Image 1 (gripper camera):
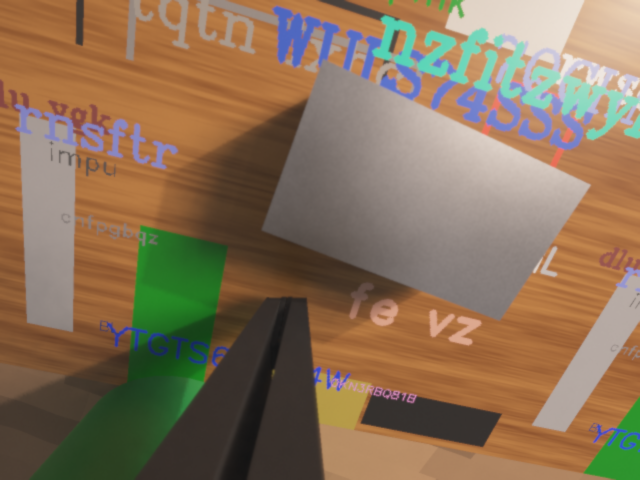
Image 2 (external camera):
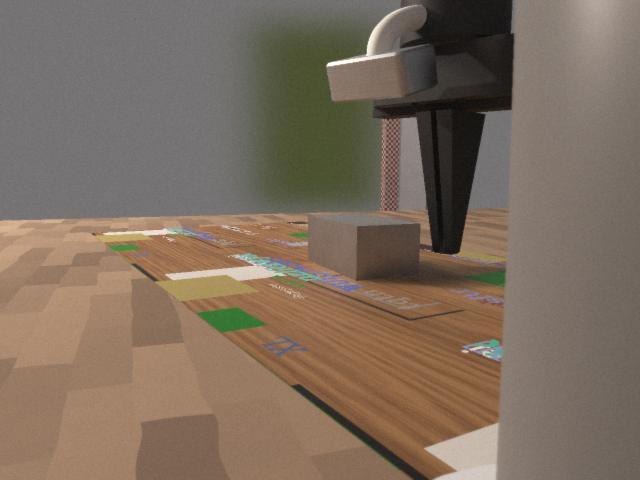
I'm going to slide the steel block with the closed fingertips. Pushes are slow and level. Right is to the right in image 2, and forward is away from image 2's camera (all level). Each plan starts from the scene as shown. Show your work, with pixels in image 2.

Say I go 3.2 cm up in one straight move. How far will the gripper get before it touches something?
Path of the gripper's tip: (446, 253) to (447, 204)
Height above the table: 0.9 cm to 4.2 cm
Nothing is in the way.
Answer: All the way

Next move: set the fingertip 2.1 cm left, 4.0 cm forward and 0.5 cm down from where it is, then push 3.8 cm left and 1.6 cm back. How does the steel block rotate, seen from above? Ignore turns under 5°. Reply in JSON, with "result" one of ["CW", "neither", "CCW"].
Center of mass: (359, 243)
Path: (404, 251) to (354, 254)
Looking along the push, its line passes 2.5 cm right of the center of mass.
Pushing on the right turns it counterclockwise.
Answer: {"result": "CCW"}
